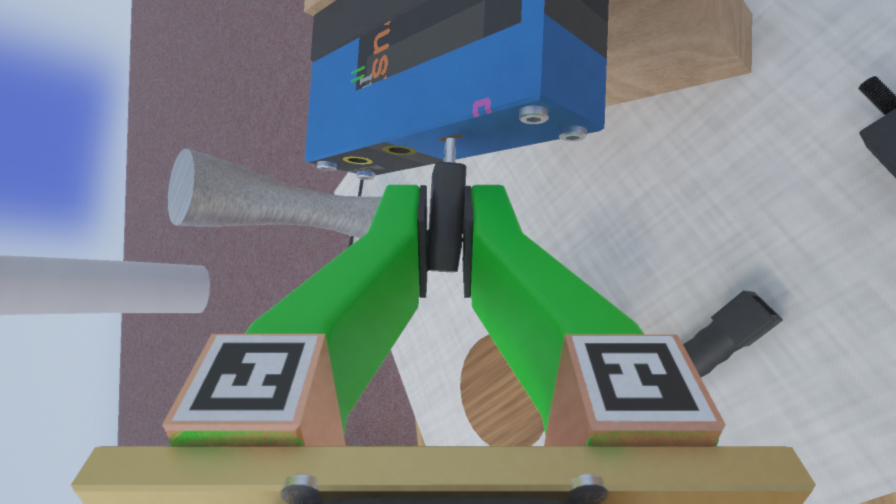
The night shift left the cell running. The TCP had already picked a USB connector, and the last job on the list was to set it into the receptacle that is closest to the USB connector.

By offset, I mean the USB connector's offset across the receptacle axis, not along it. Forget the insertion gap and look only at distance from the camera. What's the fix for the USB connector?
Move it away from the camera.
